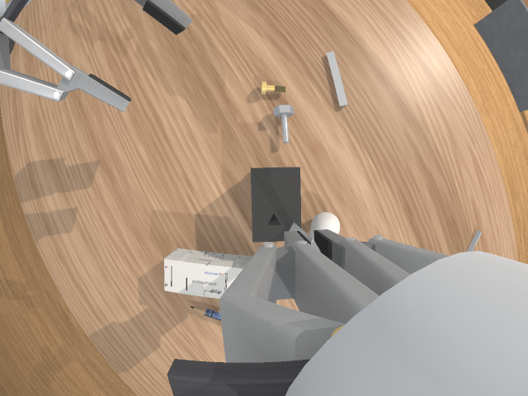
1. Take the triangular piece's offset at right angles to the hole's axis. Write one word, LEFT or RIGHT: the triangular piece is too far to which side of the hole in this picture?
RIGHT
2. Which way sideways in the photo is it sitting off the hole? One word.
right
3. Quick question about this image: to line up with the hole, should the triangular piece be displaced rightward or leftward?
It should be displaced leftward.
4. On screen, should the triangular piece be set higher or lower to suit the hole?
higher
